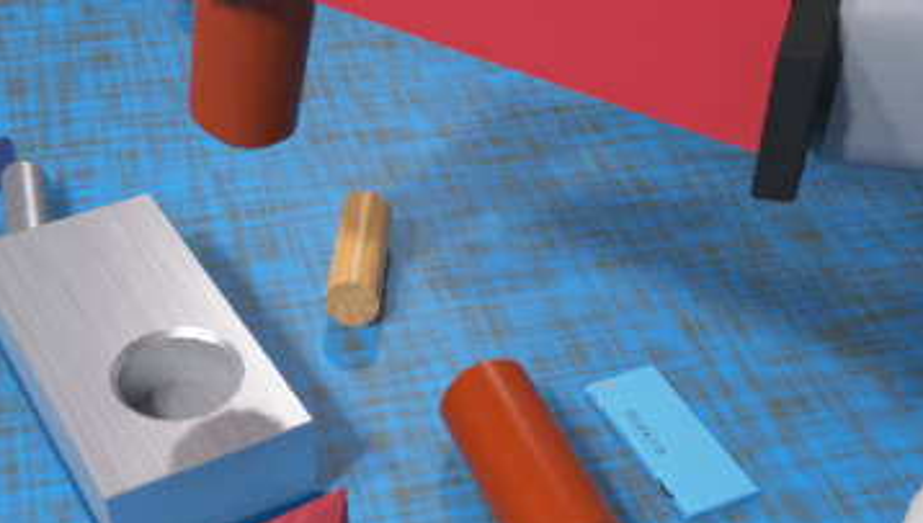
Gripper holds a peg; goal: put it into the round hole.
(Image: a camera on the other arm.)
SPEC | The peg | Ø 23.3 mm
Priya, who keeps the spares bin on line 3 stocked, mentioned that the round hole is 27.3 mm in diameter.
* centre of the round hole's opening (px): x=177, y=372
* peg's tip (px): x=242, y=120
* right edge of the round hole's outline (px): x=238, y=367
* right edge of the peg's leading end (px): x=287, y=123
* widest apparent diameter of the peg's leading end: 92 px
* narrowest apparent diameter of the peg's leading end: 55 px
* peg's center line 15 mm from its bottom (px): x=249, y=54
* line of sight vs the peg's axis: 55.5°
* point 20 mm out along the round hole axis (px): x=165, y=301
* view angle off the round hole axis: 47.6°
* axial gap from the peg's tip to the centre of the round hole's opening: 40.7 mm
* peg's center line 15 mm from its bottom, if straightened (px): x=236, y=51
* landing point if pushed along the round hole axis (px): x=255, y=276
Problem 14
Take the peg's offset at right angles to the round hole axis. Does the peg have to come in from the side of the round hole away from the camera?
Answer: Yes
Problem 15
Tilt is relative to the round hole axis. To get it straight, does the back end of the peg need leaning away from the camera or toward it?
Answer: Away from the camera
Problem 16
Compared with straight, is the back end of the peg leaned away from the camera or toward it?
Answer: Toward the camera
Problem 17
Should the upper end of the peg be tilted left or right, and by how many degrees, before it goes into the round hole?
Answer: Left, 9.6 degrees
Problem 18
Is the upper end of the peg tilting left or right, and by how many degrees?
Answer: Right, 9.6 degrees
